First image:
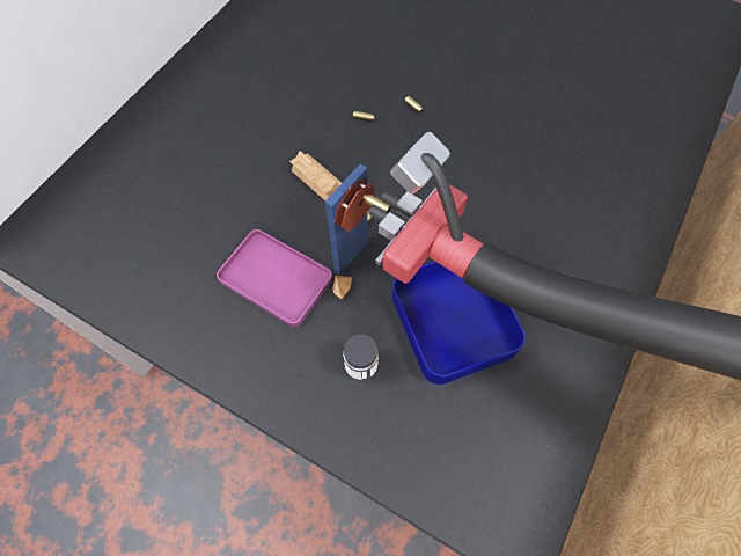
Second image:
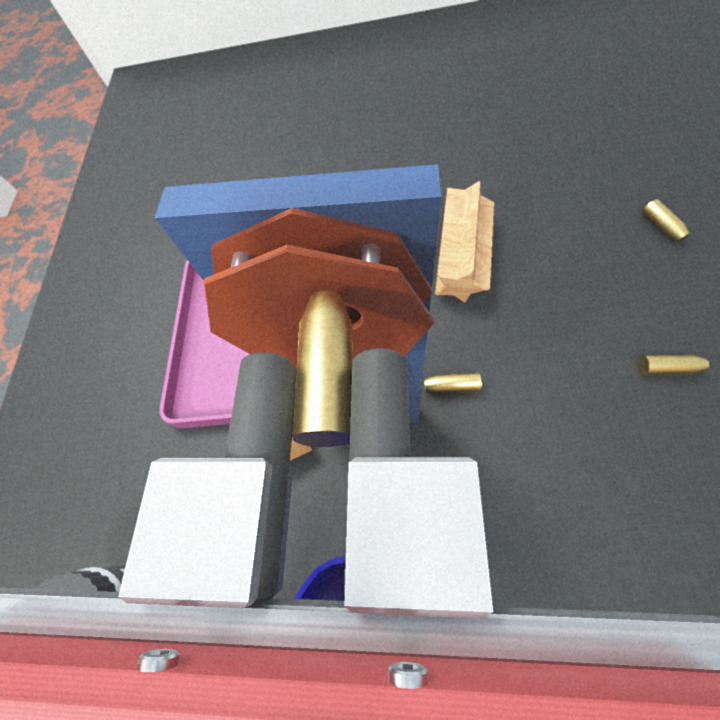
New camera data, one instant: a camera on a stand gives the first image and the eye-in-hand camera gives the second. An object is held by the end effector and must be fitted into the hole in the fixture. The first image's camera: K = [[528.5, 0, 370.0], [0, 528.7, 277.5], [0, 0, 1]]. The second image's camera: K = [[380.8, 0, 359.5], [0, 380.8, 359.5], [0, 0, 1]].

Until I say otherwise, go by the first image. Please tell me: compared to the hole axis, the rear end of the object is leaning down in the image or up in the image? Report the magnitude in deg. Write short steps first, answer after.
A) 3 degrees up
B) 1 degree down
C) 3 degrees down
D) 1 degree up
Tip at (364, 197)
30 mm back along its center line: (384, 207)
If it were straight, that would be at (383, 209)
The difference has a component of 1.3 px up in the image
At about 0.82 px/mm, that's 1.3 / 0.82 = 1.6 mm
Its rear end leans asin(1.6 / 30) = 3° that way, so its tip points down in the image
Answer: A
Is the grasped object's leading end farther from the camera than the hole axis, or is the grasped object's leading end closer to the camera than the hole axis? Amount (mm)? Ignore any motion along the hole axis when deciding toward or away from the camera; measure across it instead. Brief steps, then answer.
The first image: tip at (364, 197), hole at (362, 202)
The second image: tip at (326, 300), hole at (337, 319)
Let g be the gap along the axis, d the offset away from the first image's camera, and s the offset downward in the first image
s ≈ -6.9 mm
In the first image it looks -1.3 mm out along the axis: 0.94 g + 0.34 d = -1.3
In the second image it looks -3.1 mm across the axis (right is positive): 0.63 d - 0.78 s = -3.1
Solving: g = 3.5 mm, d = -13.5 mm
Answer: closer, 13.5 mm
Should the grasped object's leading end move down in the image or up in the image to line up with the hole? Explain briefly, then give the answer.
Tip at (364, 197), hole at (362, 202)
Gap along the axis ≈ 3.6 mm
Pushed straight in, it lands at (362, 195)
Its miss has a component of 5.5 px up in the image
Scale that way ≈ 0.8 px/mm
Offset = 5.5 / 0.8 = 6.9 mm
Answer: down
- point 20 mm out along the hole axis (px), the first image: (375, 210)
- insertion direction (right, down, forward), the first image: [-0.80, -0.53, 0.26]
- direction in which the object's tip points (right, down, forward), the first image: [-0.83, -0.49, 0.27]
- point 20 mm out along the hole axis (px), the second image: (334, 381)
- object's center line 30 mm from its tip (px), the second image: (324, 411)
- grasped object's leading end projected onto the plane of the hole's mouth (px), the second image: (327, 288)
